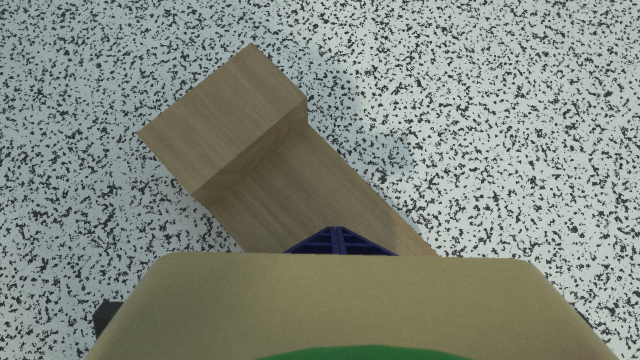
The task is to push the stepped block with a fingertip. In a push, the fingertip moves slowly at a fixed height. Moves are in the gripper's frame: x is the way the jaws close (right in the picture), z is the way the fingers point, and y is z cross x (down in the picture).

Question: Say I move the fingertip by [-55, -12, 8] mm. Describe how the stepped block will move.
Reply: It slides, and turns clockwise by about 10° (seen from above).

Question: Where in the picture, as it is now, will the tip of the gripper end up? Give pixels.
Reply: [164, 188]

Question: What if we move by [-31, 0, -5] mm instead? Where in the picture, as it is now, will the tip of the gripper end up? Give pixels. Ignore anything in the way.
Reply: [231, 244]
